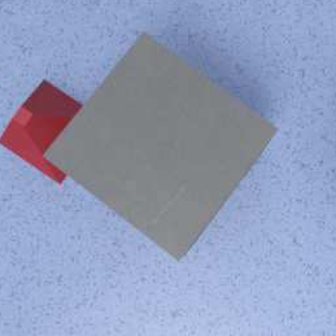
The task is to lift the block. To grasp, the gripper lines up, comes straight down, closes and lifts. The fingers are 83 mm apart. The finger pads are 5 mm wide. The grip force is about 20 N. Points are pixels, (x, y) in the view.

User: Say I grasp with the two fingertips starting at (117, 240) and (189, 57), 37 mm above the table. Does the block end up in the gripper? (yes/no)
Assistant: yes
